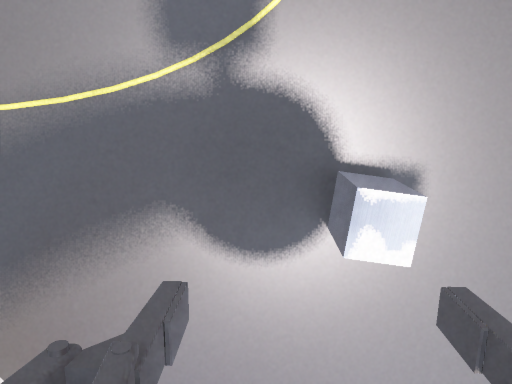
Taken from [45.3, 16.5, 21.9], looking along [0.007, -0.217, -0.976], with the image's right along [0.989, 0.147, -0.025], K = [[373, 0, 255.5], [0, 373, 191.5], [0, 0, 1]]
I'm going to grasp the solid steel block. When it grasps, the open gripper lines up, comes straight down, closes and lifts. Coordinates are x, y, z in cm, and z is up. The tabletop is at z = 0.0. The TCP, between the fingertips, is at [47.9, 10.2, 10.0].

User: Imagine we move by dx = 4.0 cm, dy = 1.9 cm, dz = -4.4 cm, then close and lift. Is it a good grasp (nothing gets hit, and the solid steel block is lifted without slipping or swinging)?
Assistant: No
